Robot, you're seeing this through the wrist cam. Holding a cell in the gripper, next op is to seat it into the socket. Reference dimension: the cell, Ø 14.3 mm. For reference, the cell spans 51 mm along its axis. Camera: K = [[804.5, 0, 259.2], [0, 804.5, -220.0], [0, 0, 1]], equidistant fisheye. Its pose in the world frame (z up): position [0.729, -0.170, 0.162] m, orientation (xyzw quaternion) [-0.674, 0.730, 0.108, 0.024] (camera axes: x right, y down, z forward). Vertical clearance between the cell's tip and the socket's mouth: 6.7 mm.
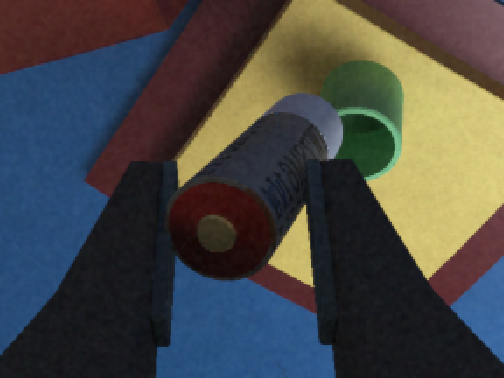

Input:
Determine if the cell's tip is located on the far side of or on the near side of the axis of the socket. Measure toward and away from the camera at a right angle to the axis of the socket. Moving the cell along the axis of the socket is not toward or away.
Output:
Near side

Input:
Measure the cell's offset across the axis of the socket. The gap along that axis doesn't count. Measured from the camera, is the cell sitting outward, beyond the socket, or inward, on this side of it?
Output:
Inward

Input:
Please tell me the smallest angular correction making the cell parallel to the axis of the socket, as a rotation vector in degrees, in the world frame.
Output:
[3, -17, 0]

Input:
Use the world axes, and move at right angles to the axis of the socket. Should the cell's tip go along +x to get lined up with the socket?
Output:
No

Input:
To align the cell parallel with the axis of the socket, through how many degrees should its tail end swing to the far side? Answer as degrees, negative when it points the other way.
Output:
16

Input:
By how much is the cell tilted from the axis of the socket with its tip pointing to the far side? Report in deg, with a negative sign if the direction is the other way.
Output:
16

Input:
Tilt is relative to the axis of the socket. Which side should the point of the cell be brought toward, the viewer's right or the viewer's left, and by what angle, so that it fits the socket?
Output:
The viewer's left, 7°
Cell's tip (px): x=303, y=130
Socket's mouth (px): x=355, y=146
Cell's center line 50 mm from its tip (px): x=218, y=231
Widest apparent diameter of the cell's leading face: 79 px
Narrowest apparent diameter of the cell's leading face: 74 px
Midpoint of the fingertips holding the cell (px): x=241, y=175
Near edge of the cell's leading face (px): x=312, y=93
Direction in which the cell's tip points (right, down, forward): [0.26, 0.16, 0.95]
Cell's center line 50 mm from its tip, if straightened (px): x=250, y=326
